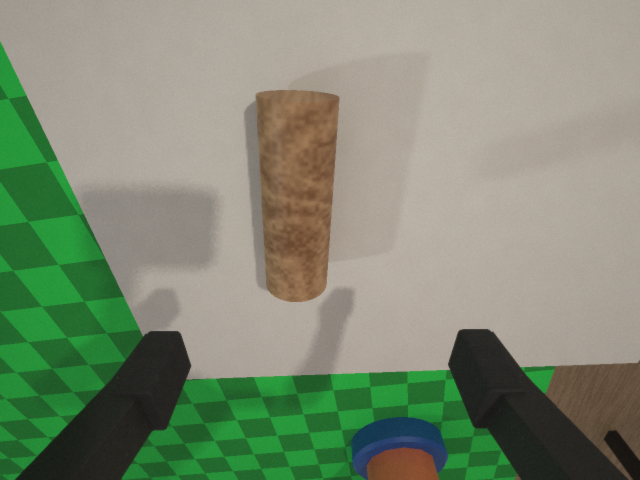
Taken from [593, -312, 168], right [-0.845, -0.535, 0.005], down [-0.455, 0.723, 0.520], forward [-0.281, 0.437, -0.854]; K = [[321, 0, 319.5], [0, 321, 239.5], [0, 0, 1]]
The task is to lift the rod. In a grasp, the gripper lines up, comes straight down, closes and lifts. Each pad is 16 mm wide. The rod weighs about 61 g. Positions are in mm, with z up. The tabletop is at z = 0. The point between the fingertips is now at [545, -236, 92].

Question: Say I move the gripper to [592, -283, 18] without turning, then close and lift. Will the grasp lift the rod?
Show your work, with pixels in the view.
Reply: Open fingertips: [181, 111] and [390, 111]
Their height above the table: 18 mm
Way in: clear.
The fingers overlap it by 18 mm from their tips.
Width at the pads: 35 mm
Once gripped, the pads press on it about 5° from head-on.
Weight: about 61 g
Center of mass: [297, 203], 46 mm horizontally from the middle of where it's gripped
The pads can hold that.
Answer: Yes.

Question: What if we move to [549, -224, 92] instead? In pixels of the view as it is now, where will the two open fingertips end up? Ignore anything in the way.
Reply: [166, 362] and [421, 360]

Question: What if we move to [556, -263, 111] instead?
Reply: [158, 329] and [523, 327]
